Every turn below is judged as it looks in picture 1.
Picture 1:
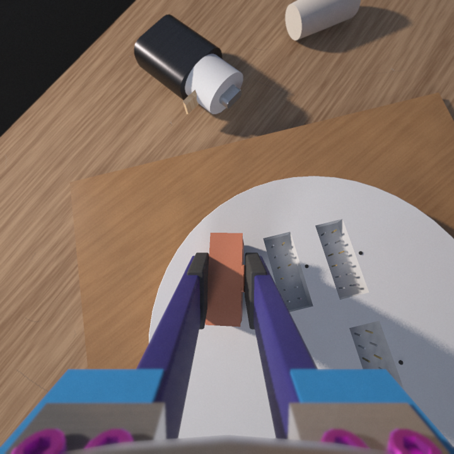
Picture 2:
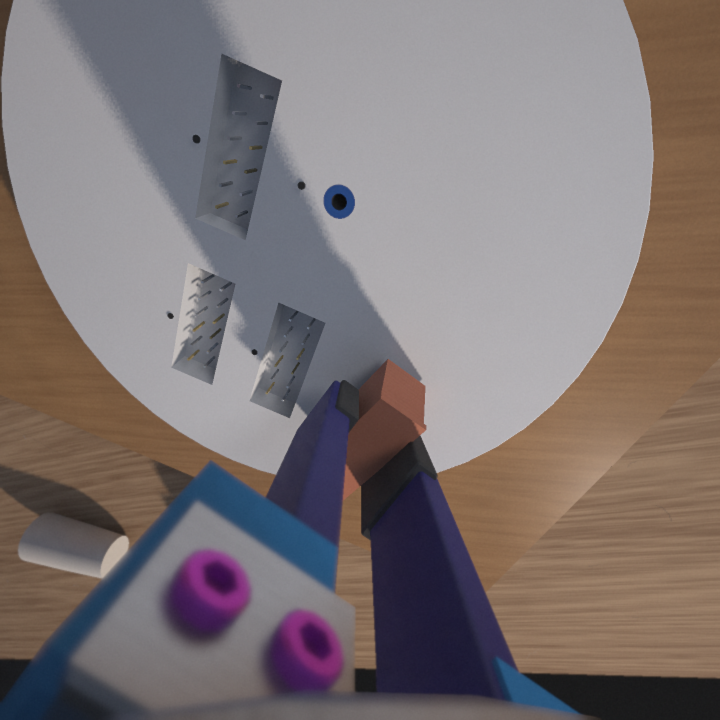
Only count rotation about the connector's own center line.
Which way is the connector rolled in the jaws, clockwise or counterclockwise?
Clockwise
